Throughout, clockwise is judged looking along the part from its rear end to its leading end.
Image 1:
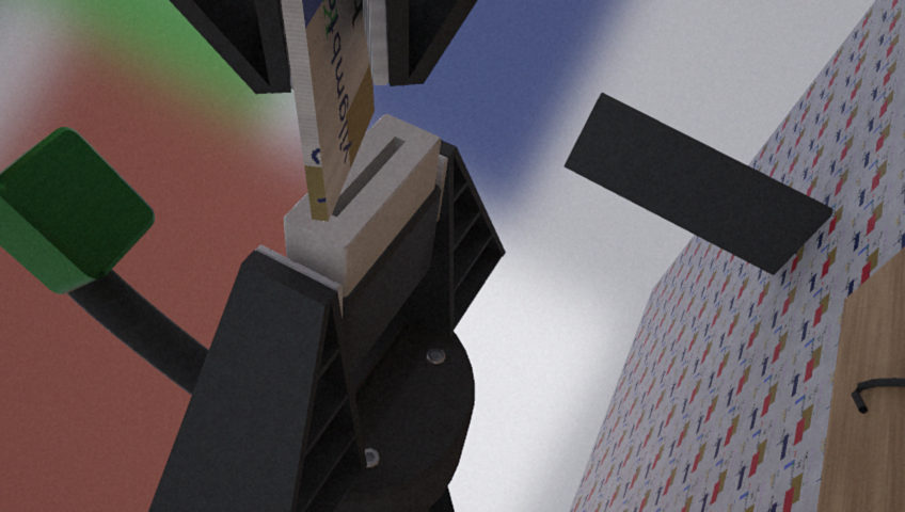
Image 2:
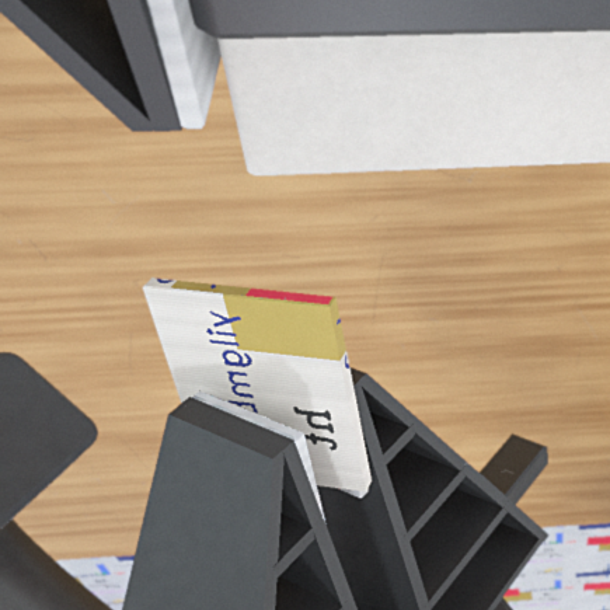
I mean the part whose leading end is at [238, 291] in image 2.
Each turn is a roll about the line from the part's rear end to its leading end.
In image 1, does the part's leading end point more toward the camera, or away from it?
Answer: away
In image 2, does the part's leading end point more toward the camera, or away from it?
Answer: toward
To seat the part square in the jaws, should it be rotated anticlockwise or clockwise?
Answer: anticlockwise
